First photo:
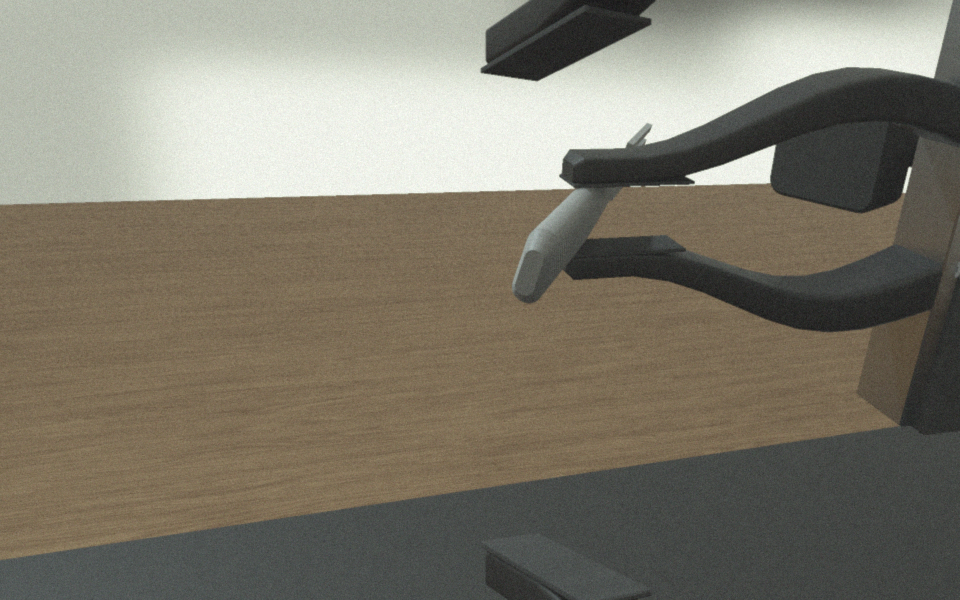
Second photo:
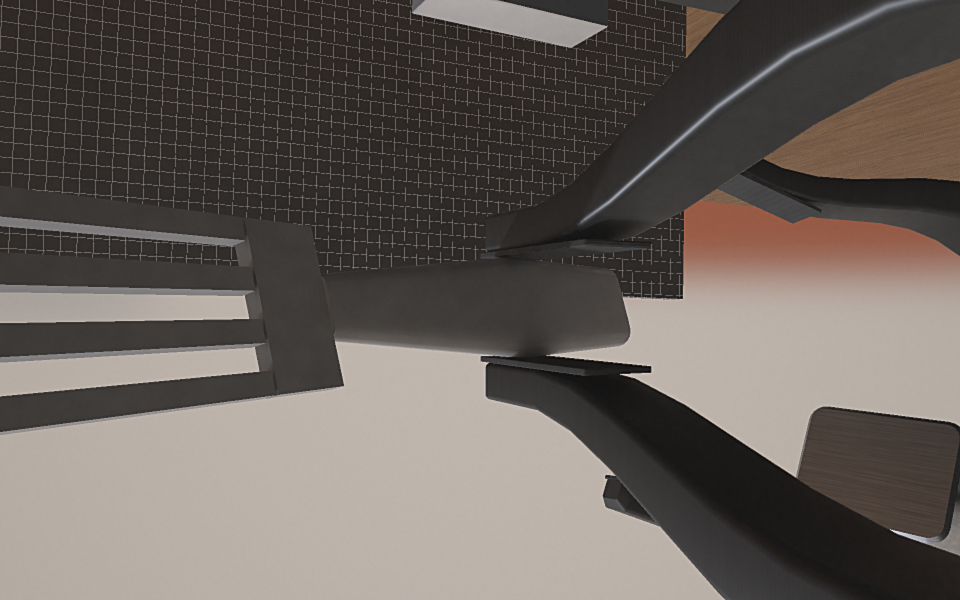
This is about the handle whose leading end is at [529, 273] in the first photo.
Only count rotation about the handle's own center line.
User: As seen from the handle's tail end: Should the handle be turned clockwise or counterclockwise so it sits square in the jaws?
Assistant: clockwise
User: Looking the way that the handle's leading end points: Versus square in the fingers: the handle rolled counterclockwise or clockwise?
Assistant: counterclockwise
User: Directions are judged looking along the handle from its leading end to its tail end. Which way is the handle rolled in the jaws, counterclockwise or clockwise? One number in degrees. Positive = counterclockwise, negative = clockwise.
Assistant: -15
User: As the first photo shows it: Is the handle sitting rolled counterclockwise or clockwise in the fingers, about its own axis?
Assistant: clockwise
